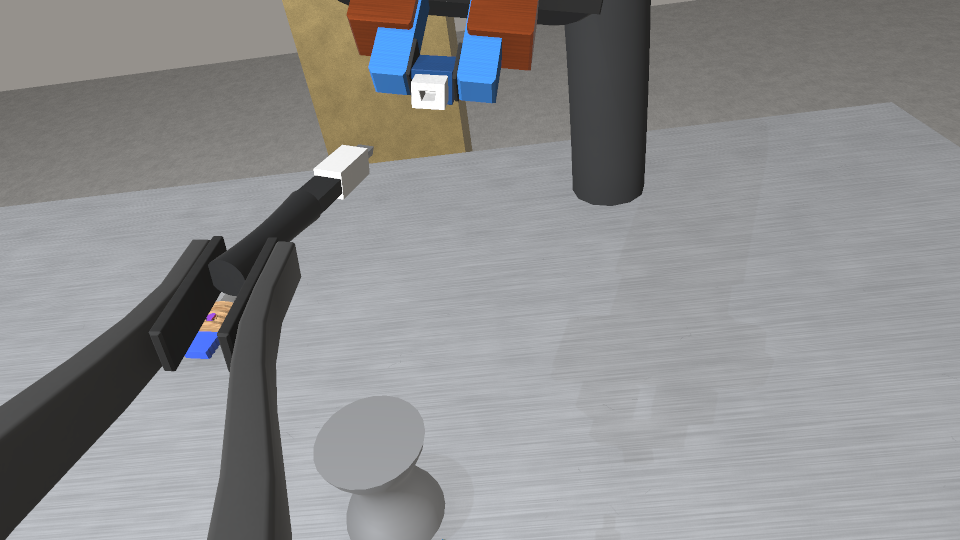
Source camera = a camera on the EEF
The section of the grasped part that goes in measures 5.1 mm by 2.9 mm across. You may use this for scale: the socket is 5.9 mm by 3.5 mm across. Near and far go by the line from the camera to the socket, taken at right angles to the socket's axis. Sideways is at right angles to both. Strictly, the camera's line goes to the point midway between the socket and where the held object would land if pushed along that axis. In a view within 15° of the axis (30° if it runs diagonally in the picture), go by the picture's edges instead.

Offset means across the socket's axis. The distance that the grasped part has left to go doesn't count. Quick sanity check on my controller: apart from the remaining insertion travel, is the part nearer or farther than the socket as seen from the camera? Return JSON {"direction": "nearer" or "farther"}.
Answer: {"direction": "farther"}

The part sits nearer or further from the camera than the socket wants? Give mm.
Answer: Further, 13.7 mm.

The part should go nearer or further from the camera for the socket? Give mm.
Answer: Nearer, 13.7 mm.

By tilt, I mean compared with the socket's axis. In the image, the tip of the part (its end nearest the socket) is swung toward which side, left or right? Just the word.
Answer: right

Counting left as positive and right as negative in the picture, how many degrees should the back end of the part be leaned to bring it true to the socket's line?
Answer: -9°

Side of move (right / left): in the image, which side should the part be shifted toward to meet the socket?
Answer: Right

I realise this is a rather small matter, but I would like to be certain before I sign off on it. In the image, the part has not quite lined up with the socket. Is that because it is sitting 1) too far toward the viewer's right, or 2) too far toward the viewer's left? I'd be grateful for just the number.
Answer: 2
